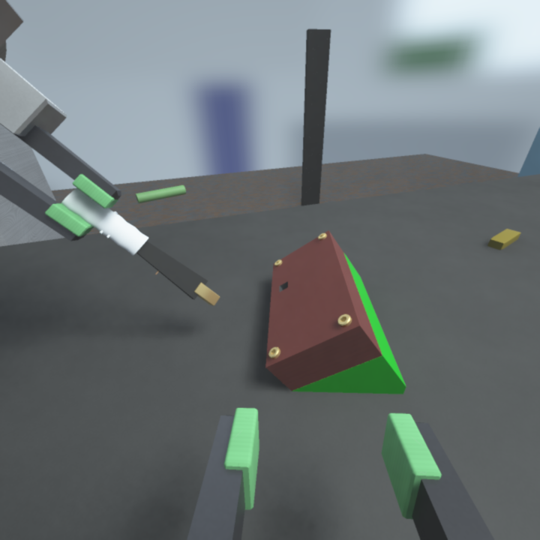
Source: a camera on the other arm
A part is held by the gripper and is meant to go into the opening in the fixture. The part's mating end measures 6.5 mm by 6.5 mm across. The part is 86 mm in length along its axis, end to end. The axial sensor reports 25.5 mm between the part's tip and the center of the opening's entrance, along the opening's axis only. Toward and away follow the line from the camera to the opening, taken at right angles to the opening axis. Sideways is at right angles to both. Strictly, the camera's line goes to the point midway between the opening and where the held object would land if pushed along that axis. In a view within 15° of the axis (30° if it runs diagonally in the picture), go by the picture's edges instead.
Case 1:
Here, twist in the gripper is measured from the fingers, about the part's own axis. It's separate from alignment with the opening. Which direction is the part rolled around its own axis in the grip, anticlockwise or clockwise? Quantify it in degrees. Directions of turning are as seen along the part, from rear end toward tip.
Can't tell exactly from this view: probably between 10.0 degrees anticlockwise and 52.0 degrees anticlockwise. I'd look again from closer, or from another side.

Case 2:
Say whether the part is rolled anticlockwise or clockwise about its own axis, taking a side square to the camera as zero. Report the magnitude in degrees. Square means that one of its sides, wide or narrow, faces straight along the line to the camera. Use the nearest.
Can't tell exactly from this view: somewhere between 21.0 degrees clockwise and 20.0 degrees anticlockwise. I'd look again from closer, or from another side.

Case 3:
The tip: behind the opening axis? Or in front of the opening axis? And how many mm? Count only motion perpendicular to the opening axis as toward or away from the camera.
in front, 1.1 mm

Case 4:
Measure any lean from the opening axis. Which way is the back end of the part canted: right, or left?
It's canted left.

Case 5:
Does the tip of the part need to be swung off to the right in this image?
No.
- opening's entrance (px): x=283, y=286
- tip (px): x=215, y=301
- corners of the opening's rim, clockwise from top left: x=279, y=286, x=288, y=281, x=288, y=287, x=279, y=292
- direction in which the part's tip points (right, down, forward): [0.68, 0.61, 0.42]
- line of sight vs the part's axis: 70.1 degrees
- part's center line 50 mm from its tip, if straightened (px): x=149, y=237
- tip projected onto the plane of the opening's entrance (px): x=242, y=327
